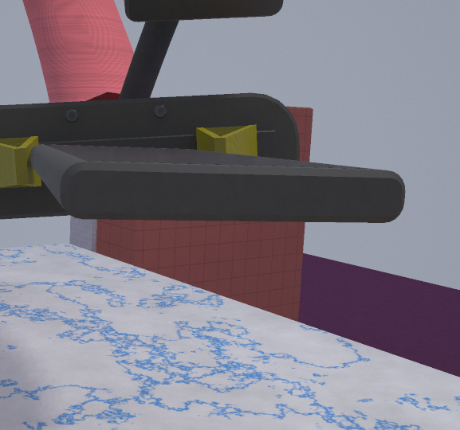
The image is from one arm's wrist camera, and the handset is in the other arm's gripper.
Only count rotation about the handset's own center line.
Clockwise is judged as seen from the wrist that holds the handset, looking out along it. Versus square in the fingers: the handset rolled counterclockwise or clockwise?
counterclockwise
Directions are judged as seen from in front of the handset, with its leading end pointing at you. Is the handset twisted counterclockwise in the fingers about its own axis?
no
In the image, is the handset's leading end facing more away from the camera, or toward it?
toward
